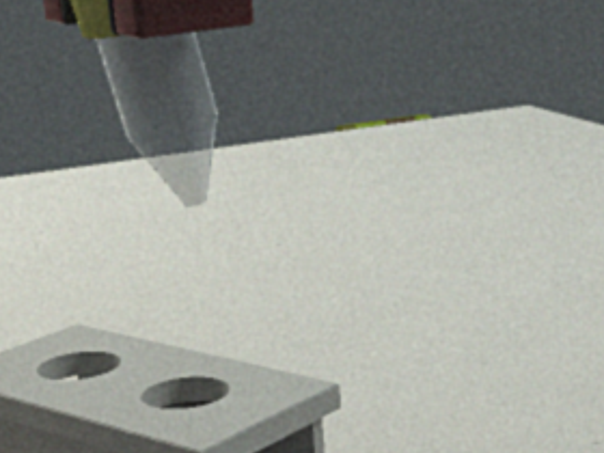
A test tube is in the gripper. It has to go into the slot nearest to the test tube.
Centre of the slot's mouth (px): (185, 392)
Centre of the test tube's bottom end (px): (195, 202)
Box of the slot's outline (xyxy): [140, 376, 229, 409]
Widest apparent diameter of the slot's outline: 90 px
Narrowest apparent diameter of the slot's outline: 31 px
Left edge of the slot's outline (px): (140, 397)
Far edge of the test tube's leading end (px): (195, 199)
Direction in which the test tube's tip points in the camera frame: [0.22, 0.87, 0.45]
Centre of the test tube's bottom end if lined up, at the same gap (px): (164, 203)
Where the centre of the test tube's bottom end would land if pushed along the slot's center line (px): (215, 391)

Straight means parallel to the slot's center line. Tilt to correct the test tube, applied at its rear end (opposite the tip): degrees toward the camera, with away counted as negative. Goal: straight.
-4°

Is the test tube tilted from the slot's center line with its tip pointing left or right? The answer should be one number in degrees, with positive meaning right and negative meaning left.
10

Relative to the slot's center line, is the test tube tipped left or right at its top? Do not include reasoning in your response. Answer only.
Left
